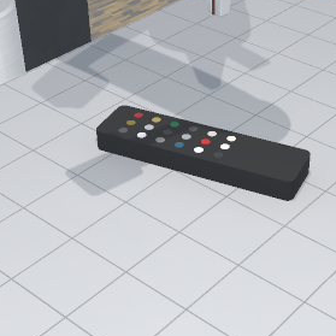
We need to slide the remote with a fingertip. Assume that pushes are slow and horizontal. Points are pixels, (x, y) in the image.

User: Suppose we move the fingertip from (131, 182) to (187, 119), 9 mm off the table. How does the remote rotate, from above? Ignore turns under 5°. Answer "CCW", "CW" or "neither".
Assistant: CW
